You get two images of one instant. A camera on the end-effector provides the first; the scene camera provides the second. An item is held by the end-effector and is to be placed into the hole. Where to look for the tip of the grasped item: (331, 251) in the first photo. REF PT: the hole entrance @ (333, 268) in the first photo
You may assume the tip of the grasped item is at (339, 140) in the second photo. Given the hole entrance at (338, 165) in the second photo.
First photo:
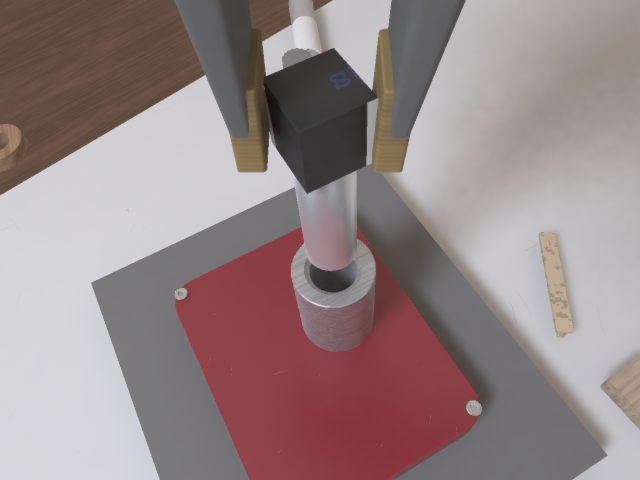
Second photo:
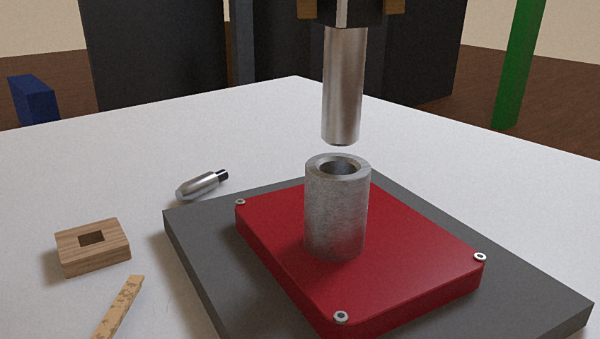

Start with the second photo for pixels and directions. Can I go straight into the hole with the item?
Yes. It's lined up and straight, so slide it straight in.
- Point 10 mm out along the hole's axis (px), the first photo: (332, 255)
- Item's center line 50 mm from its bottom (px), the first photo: (323, 160)
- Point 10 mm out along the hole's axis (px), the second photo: (339, 146)
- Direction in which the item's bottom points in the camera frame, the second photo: [-0.01, 0.90, 0.43]
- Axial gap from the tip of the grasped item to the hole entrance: 12.8 mm
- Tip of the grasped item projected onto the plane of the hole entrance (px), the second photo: (338, 165)
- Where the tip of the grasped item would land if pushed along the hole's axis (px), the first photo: (333, 268)
